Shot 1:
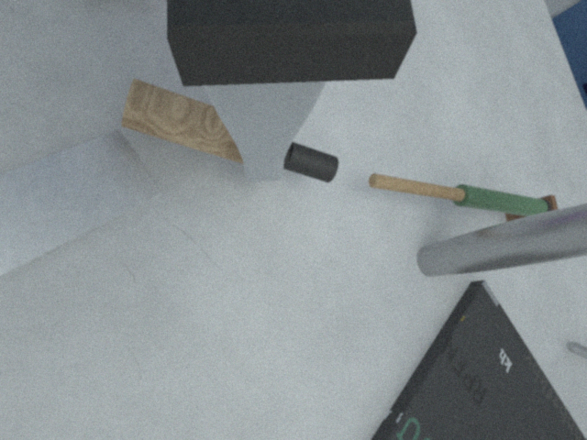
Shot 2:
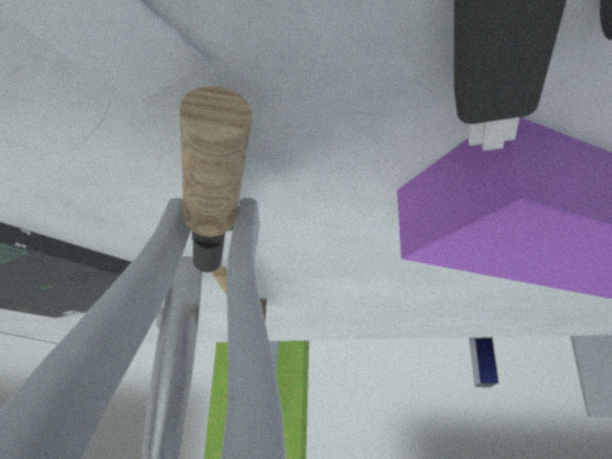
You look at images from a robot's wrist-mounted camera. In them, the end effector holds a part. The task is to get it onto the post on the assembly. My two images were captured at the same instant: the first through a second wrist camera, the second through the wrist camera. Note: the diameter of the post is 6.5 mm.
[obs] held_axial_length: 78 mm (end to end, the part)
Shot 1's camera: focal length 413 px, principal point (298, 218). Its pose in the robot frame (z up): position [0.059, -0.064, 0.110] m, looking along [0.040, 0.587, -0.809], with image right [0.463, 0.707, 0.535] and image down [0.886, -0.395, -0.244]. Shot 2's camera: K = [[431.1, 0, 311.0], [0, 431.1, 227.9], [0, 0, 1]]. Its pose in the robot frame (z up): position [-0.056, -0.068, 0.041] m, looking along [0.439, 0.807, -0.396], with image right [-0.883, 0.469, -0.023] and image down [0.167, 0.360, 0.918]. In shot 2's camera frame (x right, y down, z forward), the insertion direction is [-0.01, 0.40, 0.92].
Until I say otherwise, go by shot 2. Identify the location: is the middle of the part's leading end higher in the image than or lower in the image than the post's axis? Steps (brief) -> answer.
Leading end at (207, 259), post at (219, 271)
Gap along the axis ≈ 24.2 mm
Pushed straight on, it lands at (219, 278)
Its miss has a component of 6.7 px toward the bottom of the picture
Scale that way ≈ 2.21 px/mm
Offset = 6.7 / 2.21 = 3.0 mm
=> lower
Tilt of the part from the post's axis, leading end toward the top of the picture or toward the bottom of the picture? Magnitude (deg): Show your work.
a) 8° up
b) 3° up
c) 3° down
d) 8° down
Leading end at (207, 259)
50 mm back along its center line: (212, 182)
If it were straight, that would be at (169, 200)
The difference has a component of 21.5 px toward the top of the picture
At about 3.15 px/mm, that's 21.5 / 3.15 = 6.8 mm
Its tail end leans asin(6.8 / 50) = 8° that way, so its leading end points toward the bottom of the picture
=> d
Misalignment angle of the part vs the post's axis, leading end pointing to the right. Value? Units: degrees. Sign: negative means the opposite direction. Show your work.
Leading end at (207, 259)
50 mm back along its center line: (212, 182)
If it were straight, that would be at (169, 200)
The difference has a component of 38.9 px to the right
At about 3.54 px/mm, that's 38.9 / 3.54 = 11.0 mm
Its tail end leans asin(11.0 / 50) = 13° that way, so its leading end points to the left
=> -13
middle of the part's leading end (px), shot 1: (332, 169)
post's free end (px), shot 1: (372, 180)
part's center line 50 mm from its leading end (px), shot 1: (210, 129)
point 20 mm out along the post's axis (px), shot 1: (336, 174)
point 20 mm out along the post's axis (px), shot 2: (209, 256)
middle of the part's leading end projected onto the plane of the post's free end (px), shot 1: (377, 177)
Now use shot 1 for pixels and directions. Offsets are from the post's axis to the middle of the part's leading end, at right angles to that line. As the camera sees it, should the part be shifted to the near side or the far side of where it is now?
the far side
